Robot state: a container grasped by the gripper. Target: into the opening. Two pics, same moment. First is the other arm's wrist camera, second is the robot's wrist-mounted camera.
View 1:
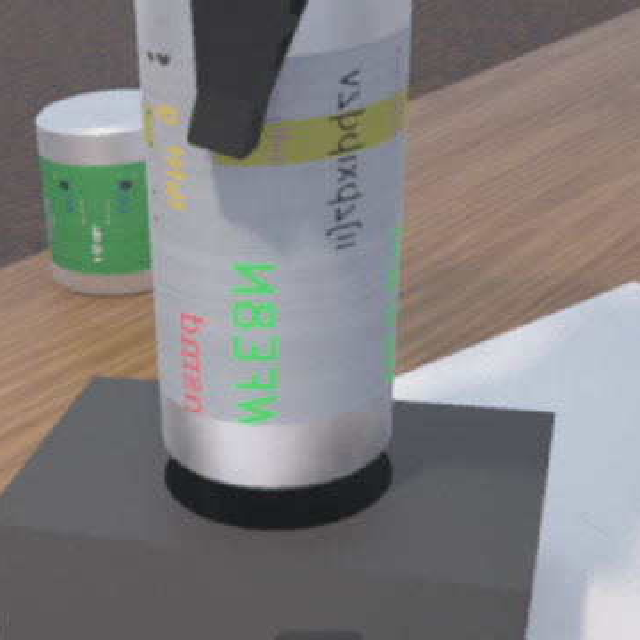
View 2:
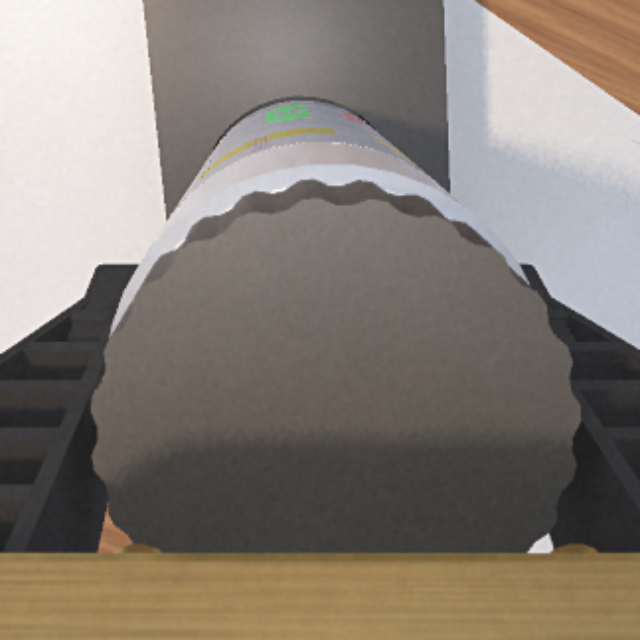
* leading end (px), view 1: [275, 436]
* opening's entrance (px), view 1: [276, 469]
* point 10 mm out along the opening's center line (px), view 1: [276, 435]
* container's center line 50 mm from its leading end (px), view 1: [273, 244]
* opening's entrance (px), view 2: [300, 195]
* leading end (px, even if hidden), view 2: [301, 201]
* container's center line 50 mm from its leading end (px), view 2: [307, 246]
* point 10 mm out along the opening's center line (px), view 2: [301, 202]
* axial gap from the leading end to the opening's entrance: 1.0 cm
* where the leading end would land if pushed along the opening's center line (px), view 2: [300, 194]
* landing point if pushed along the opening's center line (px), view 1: [275, 469]
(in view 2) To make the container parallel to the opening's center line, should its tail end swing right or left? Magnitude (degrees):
0°
